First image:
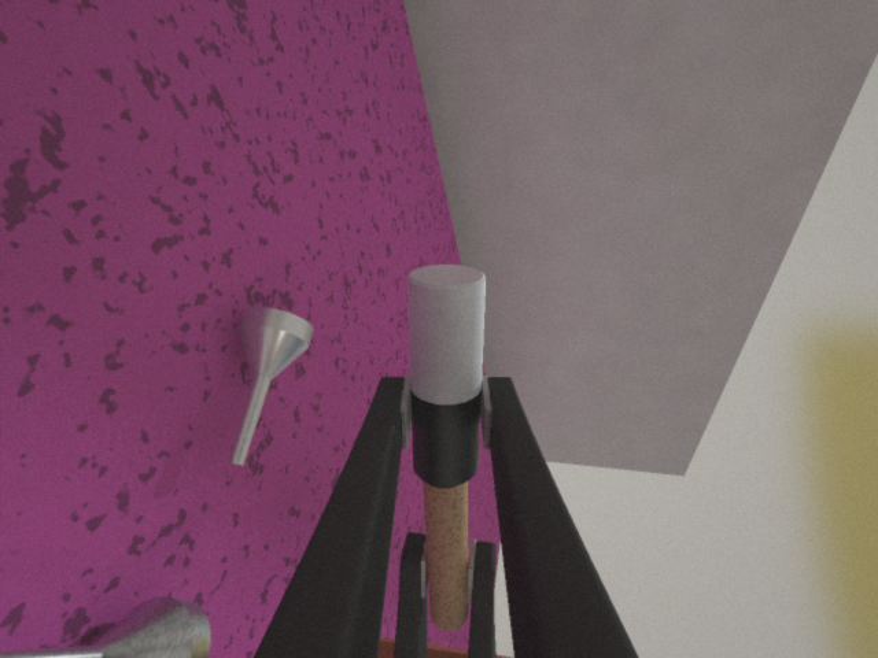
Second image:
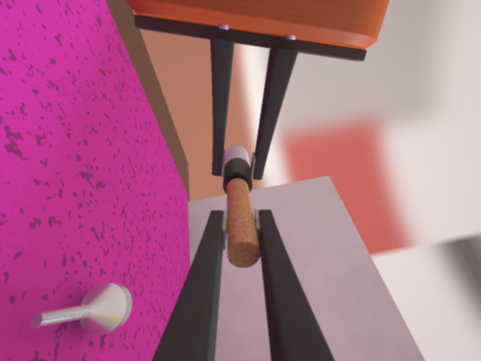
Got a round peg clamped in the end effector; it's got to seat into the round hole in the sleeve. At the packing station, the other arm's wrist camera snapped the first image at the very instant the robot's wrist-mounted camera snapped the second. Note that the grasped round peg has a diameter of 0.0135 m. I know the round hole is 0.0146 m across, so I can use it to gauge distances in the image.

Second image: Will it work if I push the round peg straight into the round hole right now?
Yes. It's lined up and straight, so slide it straight in.
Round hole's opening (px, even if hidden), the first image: (445, 464)
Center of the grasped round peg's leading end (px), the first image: (445, 472)
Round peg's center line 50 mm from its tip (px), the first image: (448, 589)
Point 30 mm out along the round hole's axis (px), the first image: (445, 539)
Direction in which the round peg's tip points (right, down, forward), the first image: [-0.02, -0.92, -0.38]
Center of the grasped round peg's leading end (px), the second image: (237, 188)
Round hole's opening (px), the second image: (237, 185)
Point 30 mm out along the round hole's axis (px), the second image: (238, 210)
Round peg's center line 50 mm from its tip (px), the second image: (242, 237)
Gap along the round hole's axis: 3.1 mm
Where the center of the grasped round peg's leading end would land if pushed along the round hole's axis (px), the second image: (237, 186)
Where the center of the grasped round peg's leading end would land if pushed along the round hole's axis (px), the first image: (445, 464)
